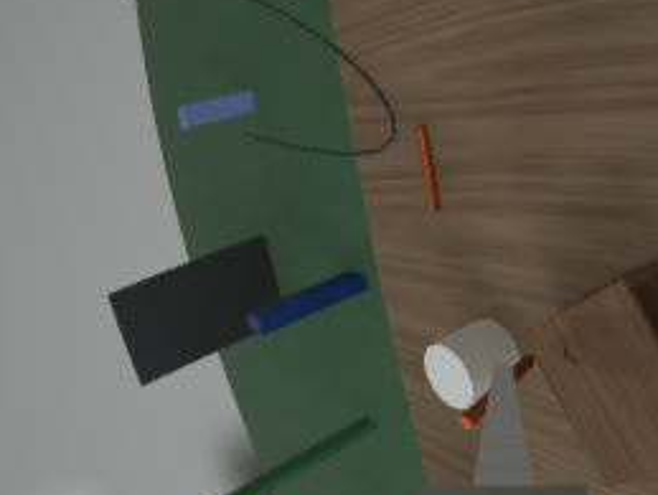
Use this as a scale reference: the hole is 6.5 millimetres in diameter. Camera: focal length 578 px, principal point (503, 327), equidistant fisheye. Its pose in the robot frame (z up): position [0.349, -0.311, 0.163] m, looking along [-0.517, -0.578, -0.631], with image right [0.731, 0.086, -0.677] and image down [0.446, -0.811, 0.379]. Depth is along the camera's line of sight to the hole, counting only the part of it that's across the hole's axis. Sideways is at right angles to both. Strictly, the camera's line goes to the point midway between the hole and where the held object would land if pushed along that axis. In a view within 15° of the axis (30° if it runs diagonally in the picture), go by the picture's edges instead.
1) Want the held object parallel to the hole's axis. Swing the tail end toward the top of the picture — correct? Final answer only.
yes
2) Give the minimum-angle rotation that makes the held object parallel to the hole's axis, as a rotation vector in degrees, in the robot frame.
[-3, -9, 0]
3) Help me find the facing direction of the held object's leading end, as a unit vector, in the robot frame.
[-0.15, 0.06, -0.99]
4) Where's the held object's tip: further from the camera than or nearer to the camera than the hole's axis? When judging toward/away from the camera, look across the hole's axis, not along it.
further
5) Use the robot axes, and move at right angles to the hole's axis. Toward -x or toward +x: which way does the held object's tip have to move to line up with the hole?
+x
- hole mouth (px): (570, 354)
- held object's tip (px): (533, 356)
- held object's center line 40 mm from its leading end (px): (466, 422)
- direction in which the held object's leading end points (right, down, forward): [0.56, -0.49, 0.67]
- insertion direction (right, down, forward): [0.68, -0.38, 0.63]
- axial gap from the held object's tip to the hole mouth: 7.1 mm
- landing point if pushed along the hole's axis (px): (545, 348)
